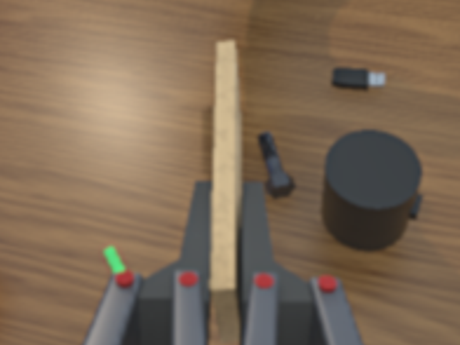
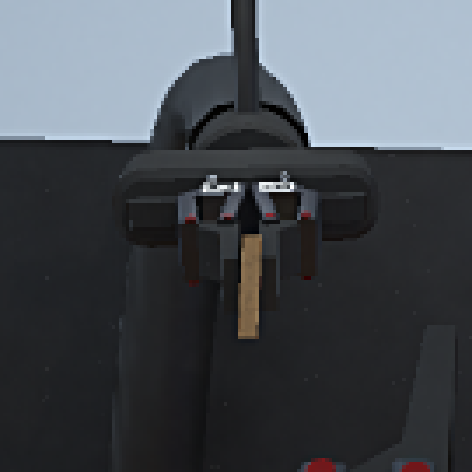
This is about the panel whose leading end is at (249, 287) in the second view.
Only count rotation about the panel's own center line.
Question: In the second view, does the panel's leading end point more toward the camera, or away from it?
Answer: Toward

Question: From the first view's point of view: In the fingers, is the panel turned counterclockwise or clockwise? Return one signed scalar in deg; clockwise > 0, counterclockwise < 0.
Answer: -5

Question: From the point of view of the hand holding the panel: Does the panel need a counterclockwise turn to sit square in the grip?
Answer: No

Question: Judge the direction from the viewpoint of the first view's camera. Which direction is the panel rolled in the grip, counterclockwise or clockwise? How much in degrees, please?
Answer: Counterclockwise, 5 degrees
